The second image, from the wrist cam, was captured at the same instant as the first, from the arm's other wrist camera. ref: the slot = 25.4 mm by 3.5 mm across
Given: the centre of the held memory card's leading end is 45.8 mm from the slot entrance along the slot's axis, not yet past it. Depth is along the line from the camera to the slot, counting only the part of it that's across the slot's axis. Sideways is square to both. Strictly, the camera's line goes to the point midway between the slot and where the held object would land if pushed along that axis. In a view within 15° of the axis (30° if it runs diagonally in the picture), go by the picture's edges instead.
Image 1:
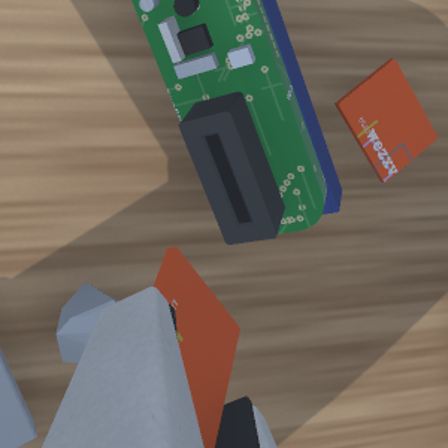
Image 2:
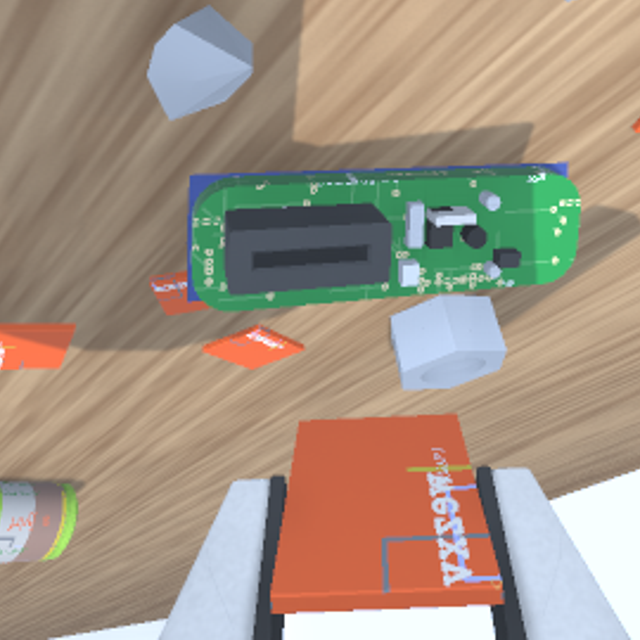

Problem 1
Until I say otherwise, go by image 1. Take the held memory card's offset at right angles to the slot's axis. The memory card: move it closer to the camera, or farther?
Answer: Farther

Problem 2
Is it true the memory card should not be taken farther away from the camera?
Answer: No

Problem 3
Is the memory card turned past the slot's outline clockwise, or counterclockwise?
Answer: counterclockwise

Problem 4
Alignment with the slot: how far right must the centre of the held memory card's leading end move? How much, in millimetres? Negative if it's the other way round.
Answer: -4.9

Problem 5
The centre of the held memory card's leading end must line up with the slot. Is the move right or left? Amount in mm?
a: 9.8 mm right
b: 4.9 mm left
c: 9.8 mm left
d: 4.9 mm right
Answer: b

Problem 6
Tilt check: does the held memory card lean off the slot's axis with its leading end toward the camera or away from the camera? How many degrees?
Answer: 16 degrees toward

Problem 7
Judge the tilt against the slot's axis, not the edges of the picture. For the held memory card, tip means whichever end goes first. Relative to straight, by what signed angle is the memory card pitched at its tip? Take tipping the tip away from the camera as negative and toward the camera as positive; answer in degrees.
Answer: +16°

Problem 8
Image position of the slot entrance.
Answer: [227, 181]

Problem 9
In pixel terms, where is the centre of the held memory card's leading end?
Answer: [205, 288]

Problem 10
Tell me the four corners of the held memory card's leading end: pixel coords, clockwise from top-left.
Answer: [167, 247], [176, 245], [240, 327], [231, 327]

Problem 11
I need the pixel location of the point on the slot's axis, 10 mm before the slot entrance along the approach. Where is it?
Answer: [218, 201]

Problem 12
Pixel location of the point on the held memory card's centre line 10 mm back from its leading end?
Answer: [191, 337]

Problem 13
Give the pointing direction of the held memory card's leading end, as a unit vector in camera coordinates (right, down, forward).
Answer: [0.32, -0.61, 0.72]

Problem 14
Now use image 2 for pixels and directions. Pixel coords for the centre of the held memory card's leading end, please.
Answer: [378, 423]

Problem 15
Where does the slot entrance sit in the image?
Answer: [312, 258]

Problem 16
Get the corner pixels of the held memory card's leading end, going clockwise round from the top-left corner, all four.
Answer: [299, 419], [456, 412], [457, 426], [299, 433]

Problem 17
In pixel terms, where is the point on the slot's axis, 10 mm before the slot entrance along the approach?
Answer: [322, 277]

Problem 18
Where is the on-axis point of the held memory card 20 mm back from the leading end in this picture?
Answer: [382, 517]

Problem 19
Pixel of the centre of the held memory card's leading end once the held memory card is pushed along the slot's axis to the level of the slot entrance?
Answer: [315, 288]

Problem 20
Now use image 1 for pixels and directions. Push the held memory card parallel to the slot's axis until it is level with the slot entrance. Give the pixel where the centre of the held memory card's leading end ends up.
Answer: [253, 172]

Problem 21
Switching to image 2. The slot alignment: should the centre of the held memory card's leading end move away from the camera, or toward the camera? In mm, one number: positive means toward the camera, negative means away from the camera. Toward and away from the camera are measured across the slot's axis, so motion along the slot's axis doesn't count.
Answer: +6.8

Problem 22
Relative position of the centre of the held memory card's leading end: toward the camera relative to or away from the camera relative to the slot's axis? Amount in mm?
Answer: 6.8 mm away
